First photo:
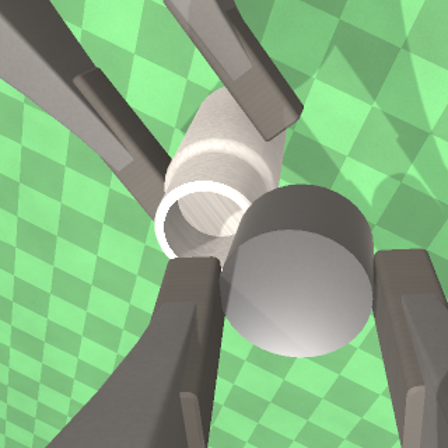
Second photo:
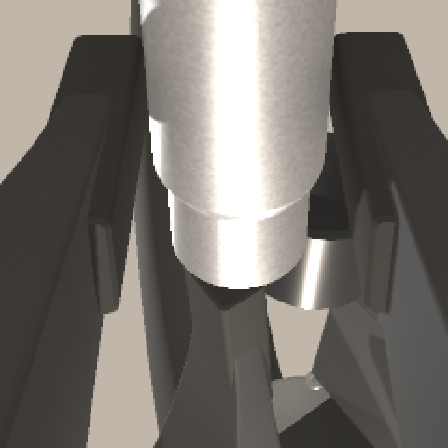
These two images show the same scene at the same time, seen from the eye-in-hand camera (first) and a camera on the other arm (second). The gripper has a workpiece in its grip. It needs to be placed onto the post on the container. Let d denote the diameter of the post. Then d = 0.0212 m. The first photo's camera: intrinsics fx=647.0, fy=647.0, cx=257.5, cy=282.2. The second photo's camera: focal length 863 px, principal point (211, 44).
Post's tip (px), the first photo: (207, 232)
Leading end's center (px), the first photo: (304, 246)
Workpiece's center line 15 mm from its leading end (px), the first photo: (295, 290)
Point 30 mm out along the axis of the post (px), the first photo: (178, 323)
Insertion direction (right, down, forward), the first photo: [0.09, -0.54, 0.84]
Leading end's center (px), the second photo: (319, 179)
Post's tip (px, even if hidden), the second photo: (238, 234)
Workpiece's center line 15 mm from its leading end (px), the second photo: (309, 240)
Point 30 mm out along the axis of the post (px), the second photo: (239, 347)
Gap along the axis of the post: 1 mm
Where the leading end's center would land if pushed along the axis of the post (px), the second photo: (320, 175)
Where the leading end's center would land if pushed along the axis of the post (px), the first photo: (304, 243)

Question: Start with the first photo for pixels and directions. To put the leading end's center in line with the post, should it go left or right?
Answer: Left

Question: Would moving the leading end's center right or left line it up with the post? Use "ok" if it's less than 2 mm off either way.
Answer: Left

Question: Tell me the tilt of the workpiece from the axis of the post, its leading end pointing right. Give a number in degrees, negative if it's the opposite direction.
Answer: 4

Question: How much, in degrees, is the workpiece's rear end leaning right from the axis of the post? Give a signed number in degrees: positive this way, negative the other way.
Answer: -4

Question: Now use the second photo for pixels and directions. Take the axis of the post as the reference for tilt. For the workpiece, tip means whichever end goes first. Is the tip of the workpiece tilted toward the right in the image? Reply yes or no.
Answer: yes

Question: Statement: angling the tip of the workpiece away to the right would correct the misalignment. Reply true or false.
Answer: false

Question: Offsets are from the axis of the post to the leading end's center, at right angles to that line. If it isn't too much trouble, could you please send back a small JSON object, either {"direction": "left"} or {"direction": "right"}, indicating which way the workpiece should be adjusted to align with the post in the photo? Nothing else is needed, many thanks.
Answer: {"direction": "left"}
